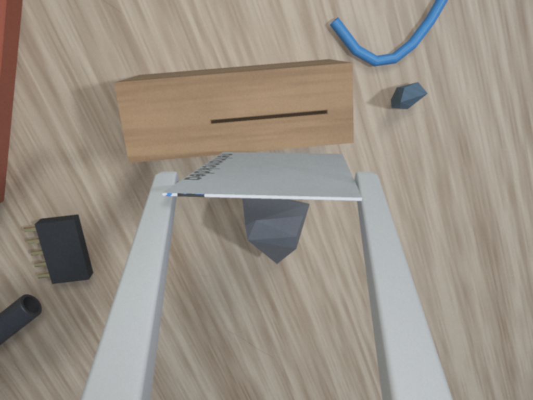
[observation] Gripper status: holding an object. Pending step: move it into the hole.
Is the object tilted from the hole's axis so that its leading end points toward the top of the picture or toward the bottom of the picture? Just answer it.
down

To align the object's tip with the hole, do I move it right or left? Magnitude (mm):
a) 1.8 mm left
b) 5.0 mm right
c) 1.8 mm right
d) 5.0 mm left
d

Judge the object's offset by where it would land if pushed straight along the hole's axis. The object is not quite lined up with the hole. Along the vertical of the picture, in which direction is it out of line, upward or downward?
Downward

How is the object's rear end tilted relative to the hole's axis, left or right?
left

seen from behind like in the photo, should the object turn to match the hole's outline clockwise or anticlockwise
anticlockwise

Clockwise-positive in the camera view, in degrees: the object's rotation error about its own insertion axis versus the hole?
4.3°
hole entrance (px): (269, 117)
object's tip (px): (282, 153)
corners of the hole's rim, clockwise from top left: (212, 120), (325, 110), (325, 113), (212, 123)
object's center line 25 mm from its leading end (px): (277, 162)
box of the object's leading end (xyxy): [226, 152, 339, 155]
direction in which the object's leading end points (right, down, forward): [0.10, -0.23, 0.97]

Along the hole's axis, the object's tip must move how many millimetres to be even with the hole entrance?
Unclear when looking along the axis: probably 4 to 26 mm. A look from the side would help.
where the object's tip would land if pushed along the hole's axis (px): (279, 147)
